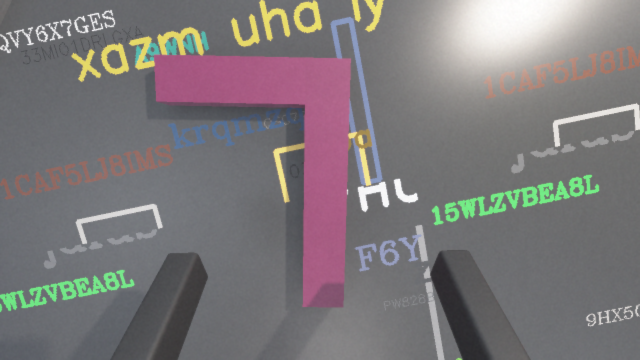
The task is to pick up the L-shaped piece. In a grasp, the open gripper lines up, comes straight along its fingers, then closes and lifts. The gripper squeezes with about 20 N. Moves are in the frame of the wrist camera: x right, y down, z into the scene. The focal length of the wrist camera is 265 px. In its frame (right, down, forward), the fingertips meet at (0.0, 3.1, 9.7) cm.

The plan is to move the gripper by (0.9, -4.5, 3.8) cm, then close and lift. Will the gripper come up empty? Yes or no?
No

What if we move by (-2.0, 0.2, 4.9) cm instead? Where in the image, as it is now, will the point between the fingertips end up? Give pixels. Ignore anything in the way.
(283, 239)

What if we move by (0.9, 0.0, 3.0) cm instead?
(337, 244)

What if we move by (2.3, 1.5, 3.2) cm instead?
(366, 274)

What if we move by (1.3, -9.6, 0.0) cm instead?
(356, 1)
